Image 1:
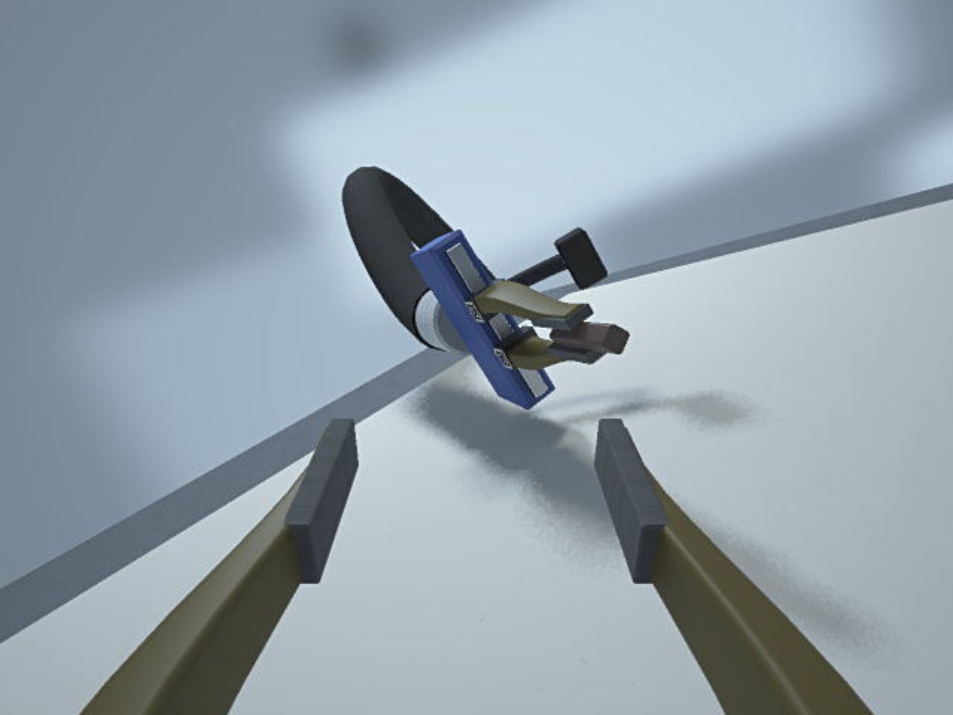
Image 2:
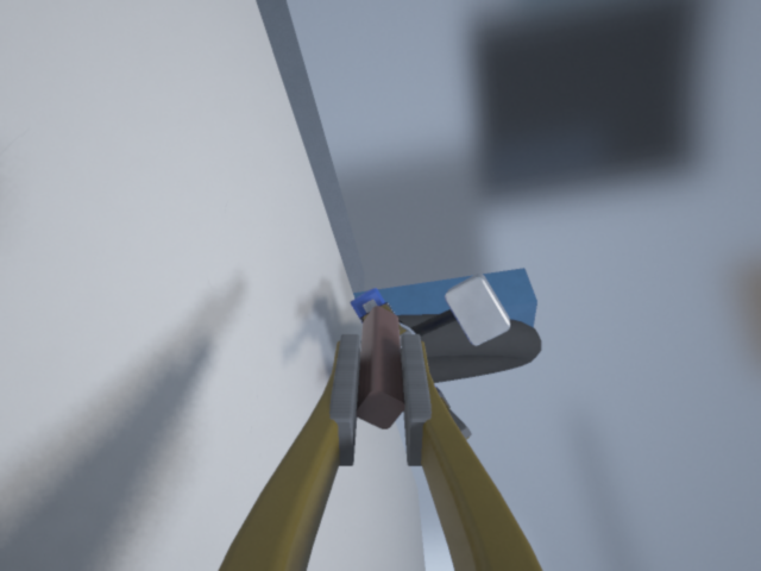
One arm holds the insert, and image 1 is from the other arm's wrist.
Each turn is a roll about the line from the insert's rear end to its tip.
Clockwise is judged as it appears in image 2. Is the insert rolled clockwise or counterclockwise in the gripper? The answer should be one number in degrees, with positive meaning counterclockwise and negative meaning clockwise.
-31.4

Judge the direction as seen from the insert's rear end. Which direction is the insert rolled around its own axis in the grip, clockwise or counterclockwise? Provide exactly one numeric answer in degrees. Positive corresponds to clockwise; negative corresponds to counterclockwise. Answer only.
31.4

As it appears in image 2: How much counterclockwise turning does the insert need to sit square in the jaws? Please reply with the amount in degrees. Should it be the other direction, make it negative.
31.4

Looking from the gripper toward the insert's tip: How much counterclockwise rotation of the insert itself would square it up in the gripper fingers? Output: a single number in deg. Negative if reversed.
31.4
